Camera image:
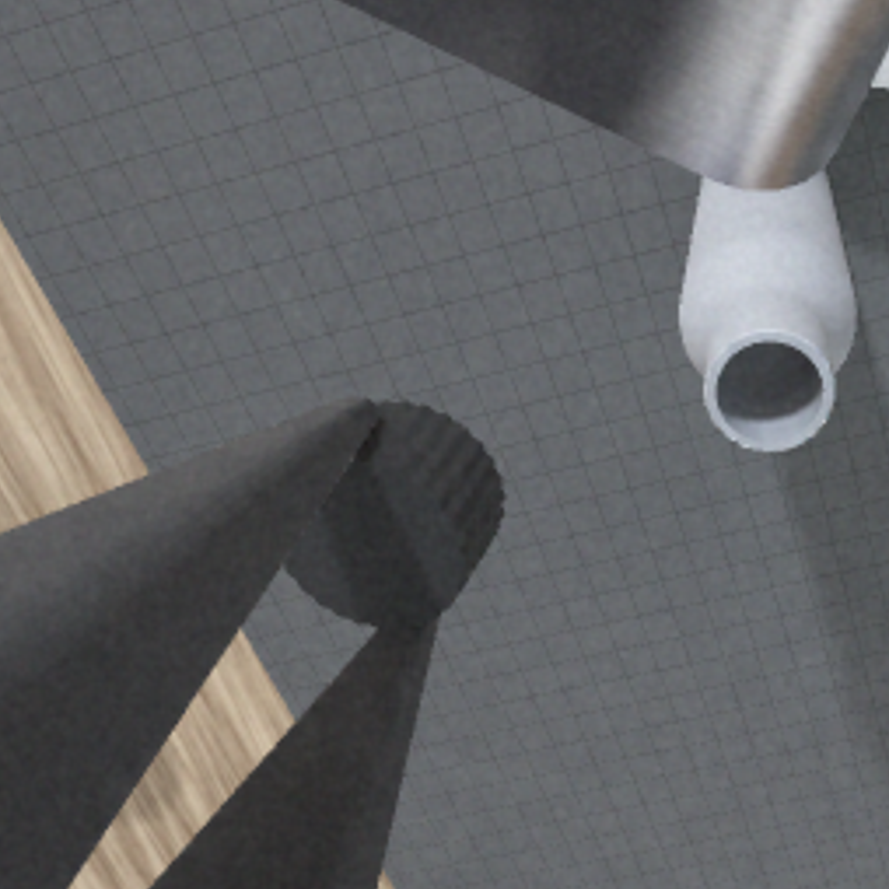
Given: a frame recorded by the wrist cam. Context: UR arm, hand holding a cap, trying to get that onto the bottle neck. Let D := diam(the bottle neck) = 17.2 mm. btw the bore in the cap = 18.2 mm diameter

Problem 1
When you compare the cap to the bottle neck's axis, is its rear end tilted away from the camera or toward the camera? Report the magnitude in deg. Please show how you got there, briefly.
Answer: Leading end at (415, 485)
10 mm back along its center line: (383, 525)
If it were straight, that would be at (394, 523)
The difference has a component of 5.3 px away from the camera
At about 7.22 px/mm, that's 5.3 / 7.22 = 0.7 mm
Its rear end leans asin(0.7 / 10) = 4° that way, so its leading end points toward the camera
=> away, 4°
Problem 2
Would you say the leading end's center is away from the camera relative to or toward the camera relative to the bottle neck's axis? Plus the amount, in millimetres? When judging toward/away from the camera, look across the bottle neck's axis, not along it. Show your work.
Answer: Leading end at (415, 485), bottle neck at (769, 393)
Gap along the axis ≈ 12.8 mm
Pushed straight on, it lands at (439, 442)
Its miss has a component of 143.2 px away from the camera
Scale that way ≈ 6.91 px/mm
Offset = 143.2 / 6.91 = 20.7 mm
=> away, 20.7 mm
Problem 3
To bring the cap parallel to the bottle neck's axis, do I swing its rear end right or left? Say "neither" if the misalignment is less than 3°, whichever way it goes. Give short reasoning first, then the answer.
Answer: Leading end at (415, 485)
10 mm back along its center line: (383, 525)
If it were straight, that would be at (394, 523)
The difference has a component of 9.8 px left
At about 8.85 px/mm, that's 9.8 / 8.85 = 1.1 mm
Its rear end leans asin(1.1 / 10) = 6° that way, so its leading end points right
=> right
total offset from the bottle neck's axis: 44.8 mm
